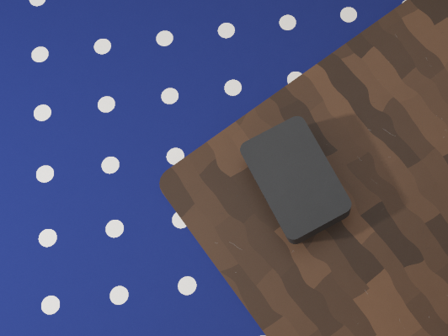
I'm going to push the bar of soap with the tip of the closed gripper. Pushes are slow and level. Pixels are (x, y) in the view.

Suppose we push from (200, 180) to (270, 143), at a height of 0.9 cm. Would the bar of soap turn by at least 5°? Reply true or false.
true
